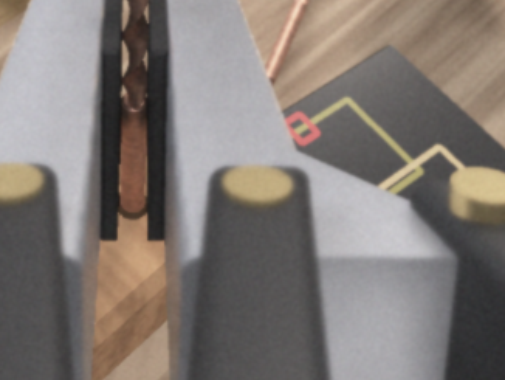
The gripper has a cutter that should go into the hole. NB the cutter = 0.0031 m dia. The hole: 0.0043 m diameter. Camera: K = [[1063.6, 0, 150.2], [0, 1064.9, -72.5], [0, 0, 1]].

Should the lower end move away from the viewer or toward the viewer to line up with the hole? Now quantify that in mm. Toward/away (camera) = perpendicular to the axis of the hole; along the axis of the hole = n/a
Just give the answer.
0 mm
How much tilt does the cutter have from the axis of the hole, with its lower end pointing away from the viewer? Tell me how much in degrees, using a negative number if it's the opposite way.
-2
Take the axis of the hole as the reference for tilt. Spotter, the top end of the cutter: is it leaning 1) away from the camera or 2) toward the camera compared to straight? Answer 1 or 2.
1
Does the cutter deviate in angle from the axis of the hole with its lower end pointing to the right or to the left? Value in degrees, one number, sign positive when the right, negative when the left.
2
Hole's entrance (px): (132, 203)
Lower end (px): (132, 203)
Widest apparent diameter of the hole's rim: 33 px
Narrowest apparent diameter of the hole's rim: 29 px
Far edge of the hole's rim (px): (133, 189)
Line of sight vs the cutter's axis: 33 degrees
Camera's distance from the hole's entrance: 14.3 cm
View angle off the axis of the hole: 31 degrees
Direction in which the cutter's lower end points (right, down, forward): [-0.02, 0.73, 0.68]
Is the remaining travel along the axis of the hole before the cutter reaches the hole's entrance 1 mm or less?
Yes
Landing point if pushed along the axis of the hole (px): (132, 204)
